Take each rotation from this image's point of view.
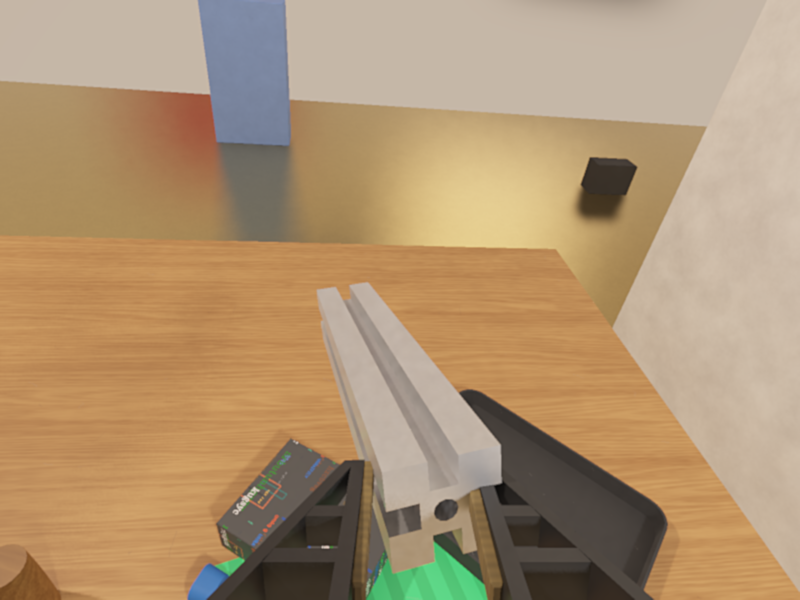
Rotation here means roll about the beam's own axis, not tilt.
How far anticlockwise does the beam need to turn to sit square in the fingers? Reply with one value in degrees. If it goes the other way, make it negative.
-5
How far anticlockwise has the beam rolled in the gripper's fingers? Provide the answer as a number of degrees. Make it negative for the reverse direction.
5
